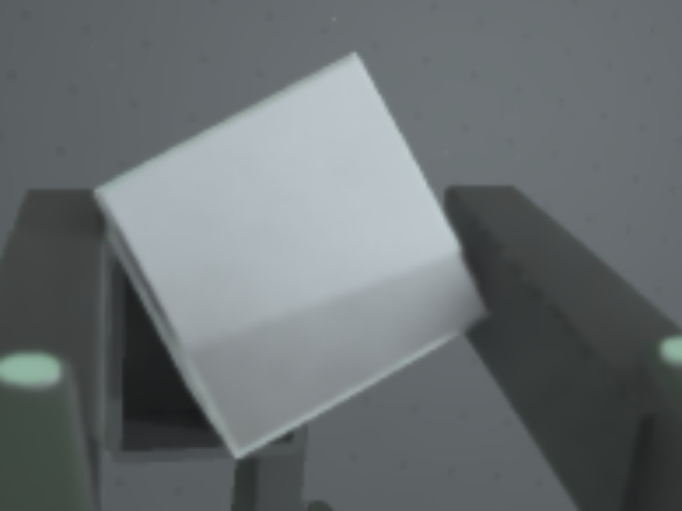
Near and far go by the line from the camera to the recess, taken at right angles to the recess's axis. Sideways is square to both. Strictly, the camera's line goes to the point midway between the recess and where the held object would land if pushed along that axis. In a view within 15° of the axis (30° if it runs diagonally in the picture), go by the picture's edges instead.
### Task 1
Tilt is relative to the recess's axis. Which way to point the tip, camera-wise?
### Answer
Toward the camera.
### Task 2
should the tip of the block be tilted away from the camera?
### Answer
no
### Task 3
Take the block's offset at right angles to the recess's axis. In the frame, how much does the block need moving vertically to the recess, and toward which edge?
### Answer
16 mm, toward the bottom edge
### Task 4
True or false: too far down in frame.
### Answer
False
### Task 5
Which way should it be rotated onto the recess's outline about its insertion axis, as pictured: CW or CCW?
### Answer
CW
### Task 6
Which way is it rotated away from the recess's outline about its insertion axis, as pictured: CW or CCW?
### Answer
CCW
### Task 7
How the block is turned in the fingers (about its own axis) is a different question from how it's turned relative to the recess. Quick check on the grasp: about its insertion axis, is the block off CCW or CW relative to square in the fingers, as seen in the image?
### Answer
CCW
